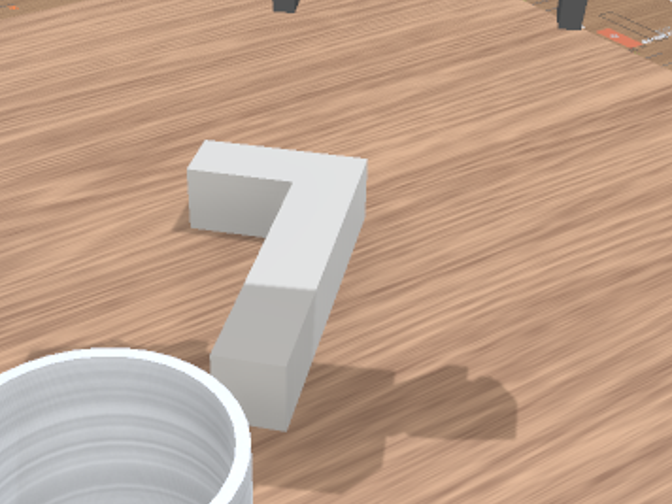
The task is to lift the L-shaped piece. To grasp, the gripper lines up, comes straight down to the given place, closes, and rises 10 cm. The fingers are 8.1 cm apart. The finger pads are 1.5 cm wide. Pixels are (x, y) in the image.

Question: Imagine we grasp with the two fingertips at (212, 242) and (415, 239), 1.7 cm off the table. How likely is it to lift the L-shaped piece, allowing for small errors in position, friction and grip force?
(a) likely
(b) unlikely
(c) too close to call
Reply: c
